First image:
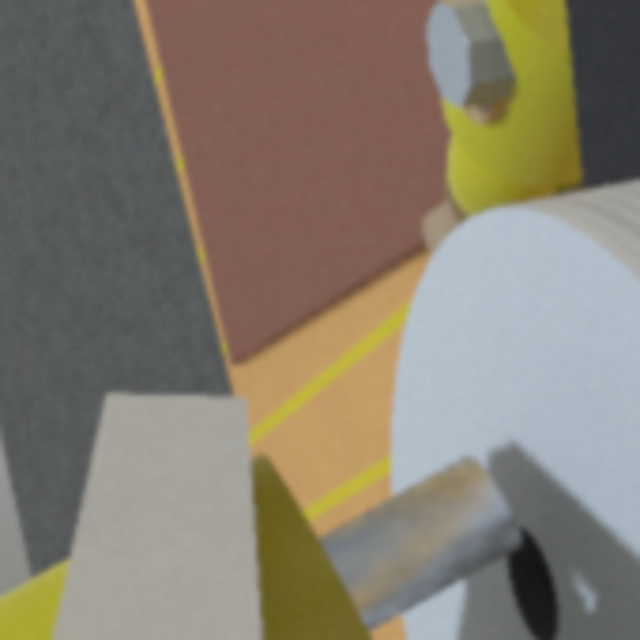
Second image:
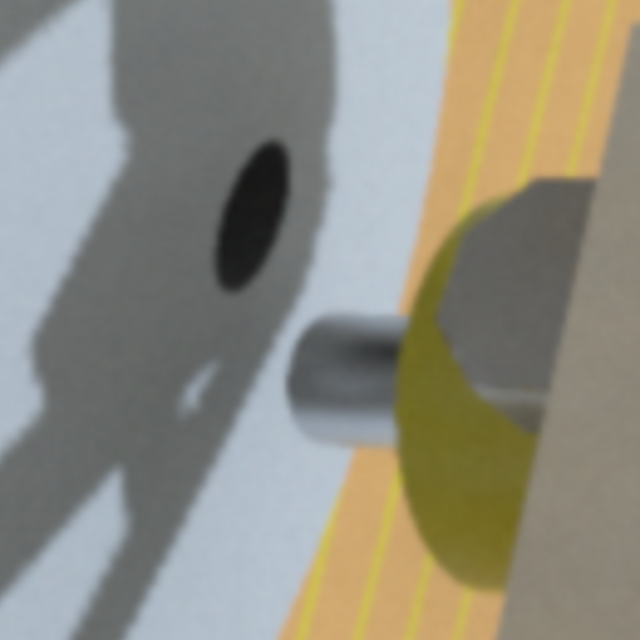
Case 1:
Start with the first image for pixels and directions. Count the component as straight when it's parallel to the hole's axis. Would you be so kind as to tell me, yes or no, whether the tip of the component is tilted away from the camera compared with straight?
No
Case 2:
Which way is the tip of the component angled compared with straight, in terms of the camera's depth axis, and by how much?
Toward the camera, 13°
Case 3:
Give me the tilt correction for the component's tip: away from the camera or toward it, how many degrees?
Away from the camera, 13°
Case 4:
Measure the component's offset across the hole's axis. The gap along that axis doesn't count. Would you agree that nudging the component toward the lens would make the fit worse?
Yes
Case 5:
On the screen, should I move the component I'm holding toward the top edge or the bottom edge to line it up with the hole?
bottom
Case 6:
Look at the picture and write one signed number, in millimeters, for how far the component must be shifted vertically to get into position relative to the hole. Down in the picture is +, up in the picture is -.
+6 mm
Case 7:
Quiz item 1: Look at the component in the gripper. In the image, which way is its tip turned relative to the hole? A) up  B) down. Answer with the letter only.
A
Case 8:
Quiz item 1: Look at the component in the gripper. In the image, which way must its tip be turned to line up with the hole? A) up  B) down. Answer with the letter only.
B
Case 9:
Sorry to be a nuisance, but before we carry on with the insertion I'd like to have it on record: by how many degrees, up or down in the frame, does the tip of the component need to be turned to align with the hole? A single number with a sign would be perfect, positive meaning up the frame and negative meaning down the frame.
-15°
